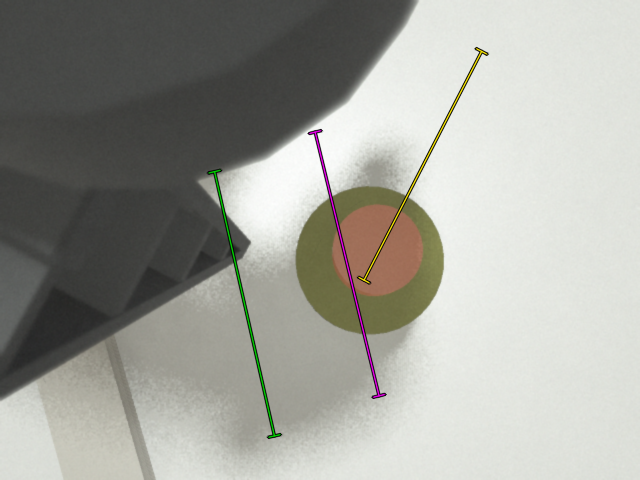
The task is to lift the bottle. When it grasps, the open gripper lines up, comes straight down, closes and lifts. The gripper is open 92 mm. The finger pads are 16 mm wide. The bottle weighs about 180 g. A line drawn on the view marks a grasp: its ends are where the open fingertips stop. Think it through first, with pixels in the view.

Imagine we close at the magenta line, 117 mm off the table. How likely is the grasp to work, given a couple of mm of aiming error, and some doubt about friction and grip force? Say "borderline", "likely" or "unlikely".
Open fingertips: (315, 132) and (379, 395)
Way in: clear.
The fingers overlap it by 21 mm from their tips.
Width at the pads: 27 mm
Once gripped, the pads press on it about 5° from head-on.
Weight: about 180 g
Center of mass: (364, 266), 8 mm horizontally from the middle of where it's gripped
The pads can hold that.
Answer: likely
